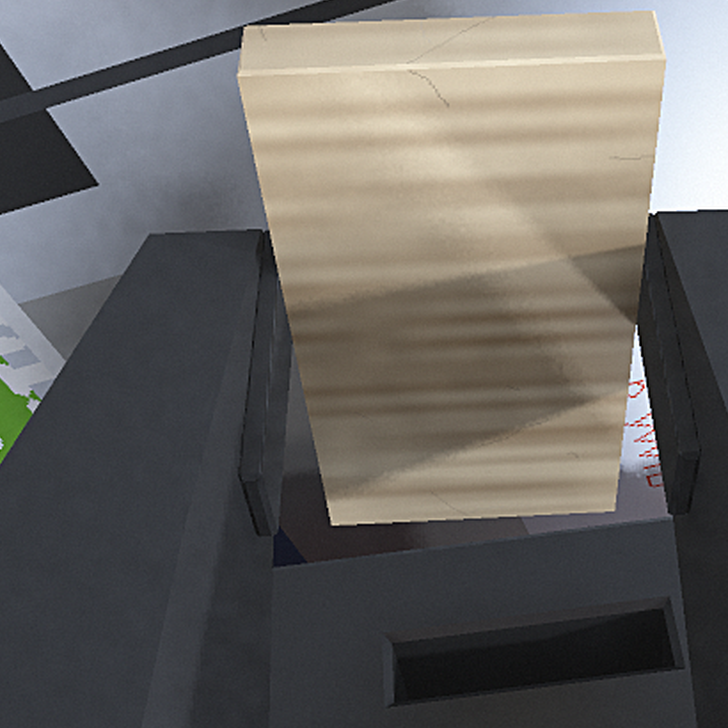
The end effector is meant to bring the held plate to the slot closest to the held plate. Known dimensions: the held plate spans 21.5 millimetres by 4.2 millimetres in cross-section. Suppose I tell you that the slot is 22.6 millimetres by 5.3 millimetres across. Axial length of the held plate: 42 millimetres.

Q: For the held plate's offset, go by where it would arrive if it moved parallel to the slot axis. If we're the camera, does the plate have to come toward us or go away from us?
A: toward us

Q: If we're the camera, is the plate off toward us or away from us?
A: away from us

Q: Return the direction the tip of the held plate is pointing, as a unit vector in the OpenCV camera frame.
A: [0.01, 0.65, 0.76]

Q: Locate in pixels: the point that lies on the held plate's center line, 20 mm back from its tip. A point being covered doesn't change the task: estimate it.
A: (464, 324)

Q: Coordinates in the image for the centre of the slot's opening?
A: (530, 650)

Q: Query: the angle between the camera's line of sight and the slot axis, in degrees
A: 28

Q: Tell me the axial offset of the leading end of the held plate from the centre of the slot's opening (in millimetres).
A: 12.2

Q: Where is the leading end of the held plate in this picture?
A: (472, 496)

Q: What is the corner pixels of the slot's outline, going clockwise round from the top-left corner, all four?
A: (390, 639), (663, 603), (675, 662), (392, 698)

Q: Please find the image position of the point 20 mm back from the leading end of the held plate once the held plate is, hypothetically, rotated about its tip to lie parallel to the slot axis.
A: (441, 319)

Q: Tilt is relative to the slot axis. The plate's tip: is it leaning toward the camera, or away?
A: away

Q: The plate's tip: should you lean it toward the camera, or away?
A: toward

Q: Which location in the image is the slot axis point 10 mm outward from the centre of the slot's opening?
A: (521, 585)

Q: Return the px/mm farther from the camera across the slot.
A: 11.3

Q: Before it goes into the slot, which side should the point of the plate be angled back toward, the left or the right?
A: It should be angled back toward the right.

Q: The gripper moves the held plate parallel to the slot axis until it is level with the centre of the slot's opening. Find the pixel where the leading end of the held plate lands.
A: (487, 580)

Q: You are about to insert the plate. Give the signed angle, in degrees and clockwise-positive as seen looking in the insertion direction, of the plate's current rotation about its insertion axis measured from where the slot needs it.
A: +3°

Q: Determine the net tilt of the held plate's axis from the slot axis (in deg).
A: 5
